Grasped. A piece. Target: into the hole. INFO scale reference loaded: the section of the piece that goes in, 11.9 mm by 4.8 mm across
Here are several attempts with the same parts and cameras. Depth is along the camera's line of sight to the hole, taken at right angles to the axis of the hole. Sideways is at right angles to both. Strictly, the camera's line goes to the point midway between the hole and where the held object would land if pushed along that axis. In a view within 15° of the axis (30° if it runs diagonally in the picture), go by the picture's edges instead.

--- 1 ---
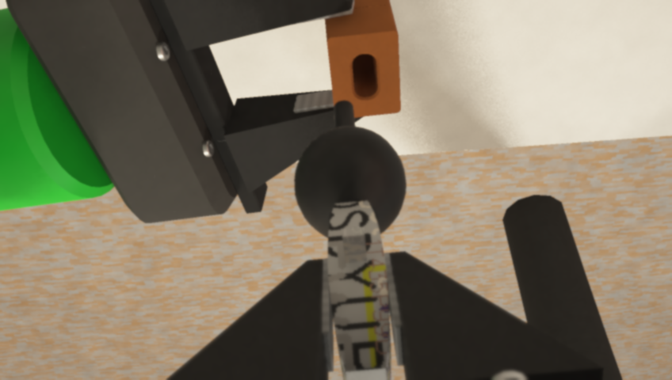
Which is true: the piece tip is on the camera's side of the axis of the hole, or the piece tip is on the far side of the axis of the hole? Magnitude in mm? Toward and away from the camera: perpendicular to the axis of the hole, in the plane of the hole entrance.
camera's side, 1 mm

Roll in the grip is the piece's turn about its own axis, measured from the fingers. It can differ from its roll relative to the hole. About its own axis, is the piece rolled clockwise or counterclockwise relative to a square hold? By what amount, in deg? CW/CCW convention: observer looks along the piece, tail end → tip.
0.0°
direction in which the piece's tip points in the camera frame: [-0.05, -0.69, 0.72]

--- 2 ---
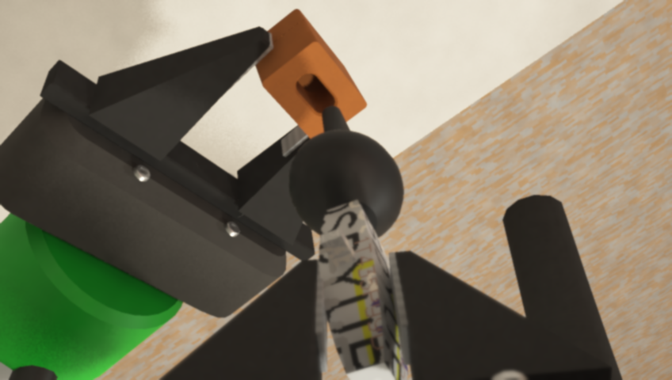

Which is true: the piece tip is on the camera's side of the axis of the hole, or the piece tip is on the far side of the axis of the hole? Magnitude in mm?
camera's side, 1 mm

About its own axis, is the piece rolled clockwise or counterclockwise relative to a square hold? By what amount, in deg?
counterclockwise, 16.9°
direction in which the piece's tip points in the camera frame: [-0.09, -0.67, 0.74]

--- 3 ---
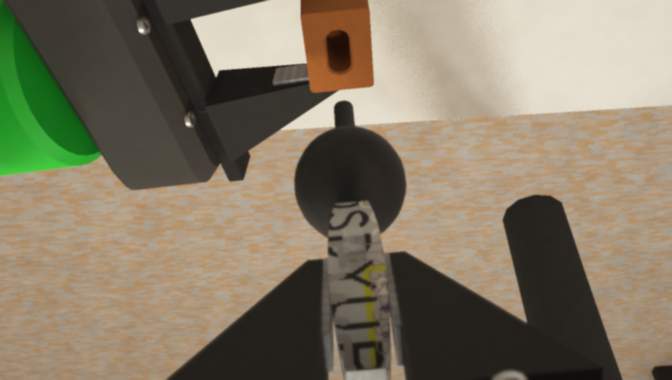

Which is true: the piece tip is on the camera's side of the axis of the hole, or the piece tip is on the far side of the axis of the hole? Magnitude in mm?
0 mm

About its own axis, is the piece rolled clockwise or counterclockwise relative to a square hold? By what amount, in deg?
0.0°
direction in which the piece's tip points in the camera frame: [-0.05, -0.69, 0.72]

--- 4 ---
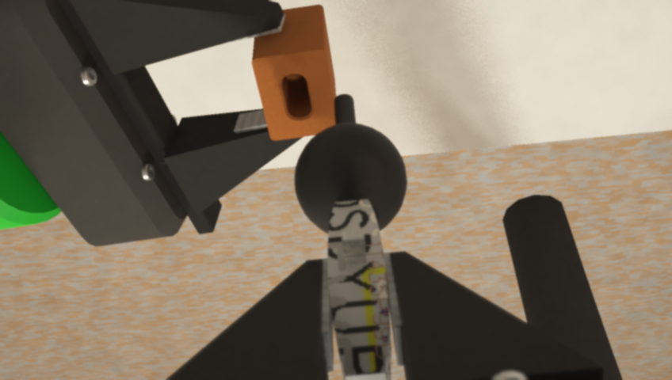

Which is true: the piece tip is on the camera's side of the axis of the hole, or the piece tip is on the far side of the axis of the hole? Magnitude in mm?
camera's side, 2 mm

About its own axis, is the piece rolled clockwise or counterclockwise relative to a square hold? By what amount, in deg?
counterclockwise, 0.6°
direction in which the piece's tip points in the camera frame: [-0.04, -0.72, 0.69]

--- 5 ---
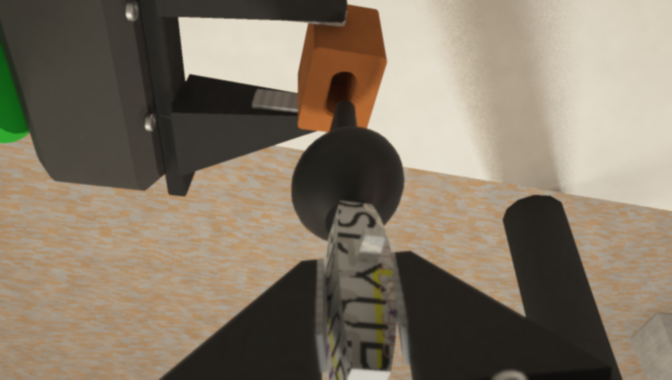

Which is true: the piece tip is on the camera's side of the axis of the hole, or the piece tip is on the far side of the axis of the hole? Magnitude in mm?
0 mm

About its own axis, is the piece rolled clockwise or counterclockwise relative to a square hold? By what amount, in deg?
clockwise, 16.9°
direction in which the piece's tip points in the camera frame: [-0.05, -0.69, 0.72]

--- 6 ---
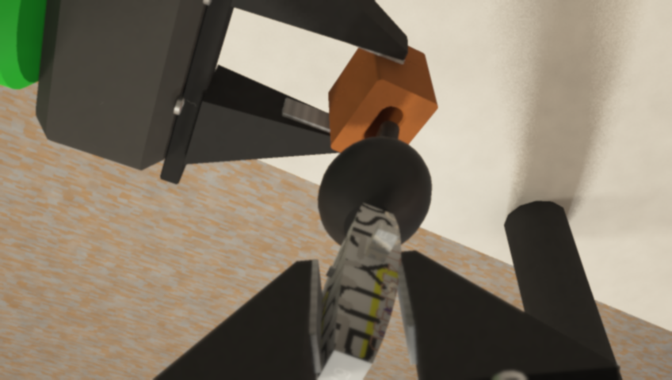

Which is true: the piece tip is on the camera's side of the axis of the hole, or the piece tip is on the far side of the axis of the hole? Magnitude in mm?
camera's side, 3 mm

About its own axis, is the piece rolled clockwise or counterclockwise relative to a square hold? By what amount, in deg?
clockwise, 24.9°
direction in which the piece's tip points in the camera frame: [0.15, -0.59, 0.79]

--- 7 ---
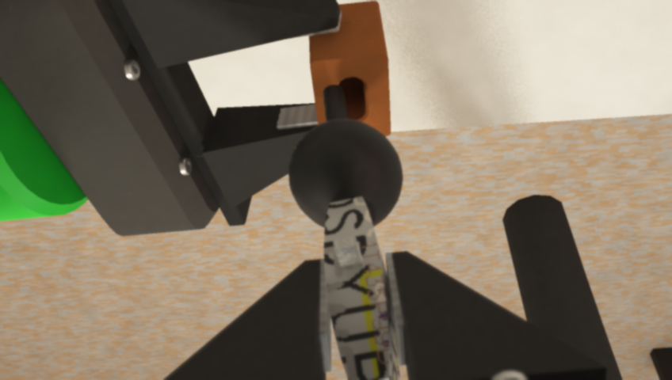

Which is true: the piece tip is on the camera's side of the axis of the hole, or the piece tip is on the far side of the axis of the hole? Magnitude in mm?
camera's side, 3 mm

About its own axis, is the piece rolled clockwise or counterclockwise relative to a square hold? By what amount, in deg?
counterclockwise, 7.2°
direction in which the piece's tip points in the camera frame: [-0.09, -0.77, 0.64]

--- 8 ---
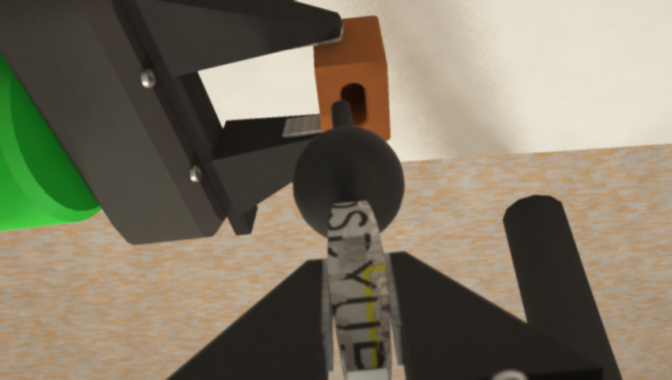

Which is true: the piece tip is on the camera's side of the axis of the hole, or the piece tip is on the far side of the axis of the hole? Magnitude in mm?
camera's side, 4 mm

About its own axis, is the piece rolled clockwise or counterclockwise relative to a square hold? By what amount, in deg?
0.0°
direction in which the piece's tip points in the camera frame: [-0.06, -0.69, 0.72]
